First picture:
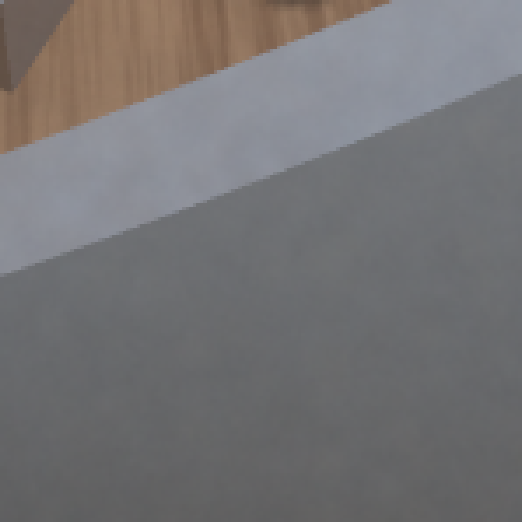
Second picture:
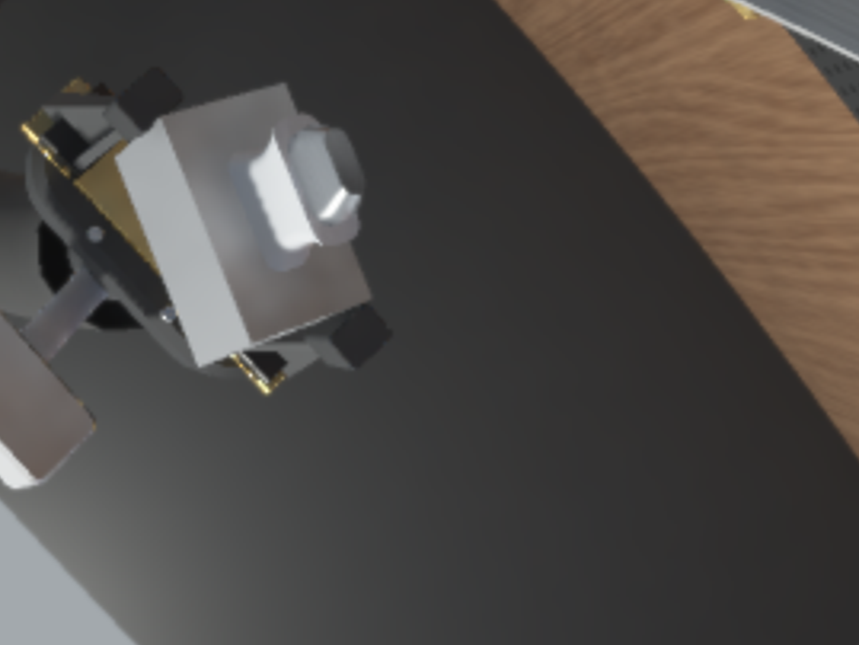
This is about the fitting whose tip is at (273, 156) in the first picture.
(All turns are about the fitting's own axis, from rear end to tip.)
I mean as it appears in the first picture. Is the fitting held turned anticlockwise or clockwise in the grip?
anticlockwise
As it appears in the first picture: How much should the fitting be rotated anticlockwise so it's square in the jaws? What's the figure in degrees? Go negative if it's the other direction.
-23.7
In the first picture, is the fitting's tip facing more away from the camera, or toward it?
away
